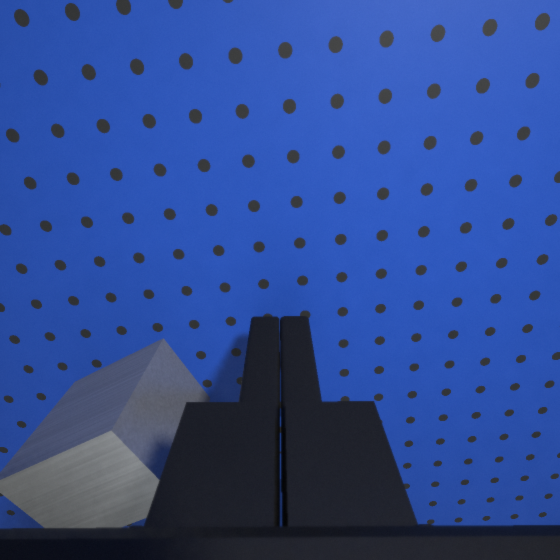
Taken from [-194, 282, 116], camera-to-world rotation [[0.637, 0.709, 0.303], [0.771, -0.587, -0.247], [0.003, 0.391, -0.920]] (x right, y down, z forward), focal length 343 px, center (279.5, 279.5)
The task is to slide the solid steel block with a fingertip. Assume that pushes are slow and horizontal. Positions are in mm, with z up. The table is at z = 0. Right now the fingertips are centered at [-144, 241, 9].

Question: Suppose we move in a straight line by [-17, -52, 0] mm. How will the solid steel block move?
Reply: It slides, and turns counterclockwise by about 30° (seen from above).
